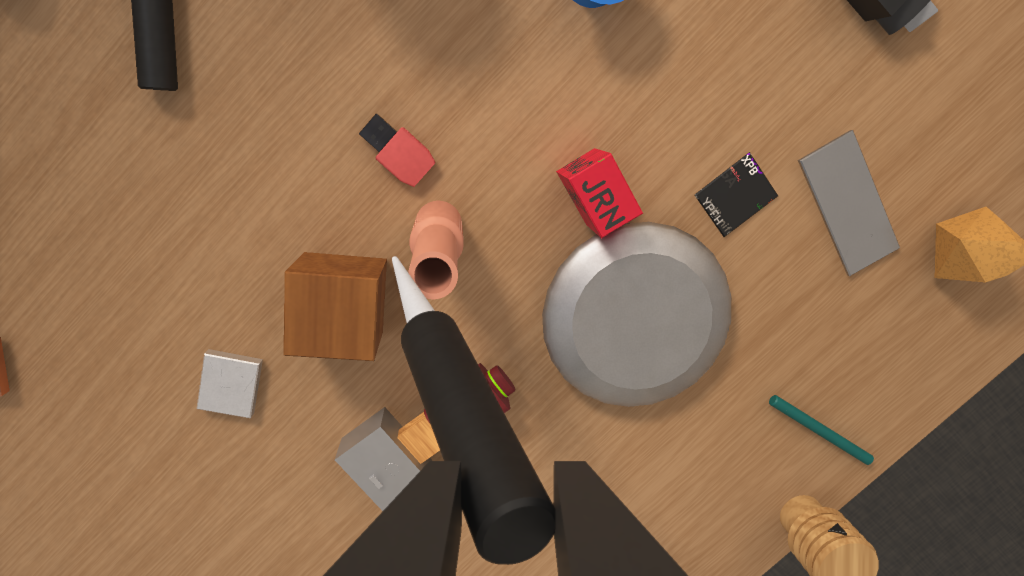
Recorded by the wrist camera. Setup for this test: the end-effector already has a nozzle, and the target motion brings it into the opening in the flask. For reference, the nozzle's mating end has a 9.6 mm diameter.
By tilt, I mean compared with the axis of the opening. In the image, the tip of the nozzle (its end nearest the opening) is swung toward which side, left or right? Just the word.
left
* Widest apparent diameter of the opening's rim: 38 px
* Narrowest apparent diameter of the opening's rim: 36 px
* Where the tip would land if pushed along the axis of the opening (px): [394, 258]
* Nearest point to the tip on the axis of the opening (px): [433, 275]
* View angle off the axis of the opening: 14 deg
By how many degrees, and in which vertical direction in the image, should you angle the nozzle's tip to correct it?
11° down
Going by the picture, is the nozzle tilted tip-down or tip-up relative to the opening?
tip-up
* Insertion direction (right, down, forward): [-0.09, -0.26, 0.96]
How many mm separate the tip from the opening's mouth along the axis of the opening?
Hard to tell from nearly end-on: about 0 to 6 mm. A side view would settle it.
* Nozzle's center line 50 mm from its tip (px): [429, 334]
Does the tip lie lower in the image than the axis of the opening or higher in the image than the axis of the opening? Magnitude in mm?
Higher, 6 mm
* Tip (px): [394, 259]
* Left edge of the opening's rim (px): [414, 276]
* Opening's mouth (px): [433, 275]
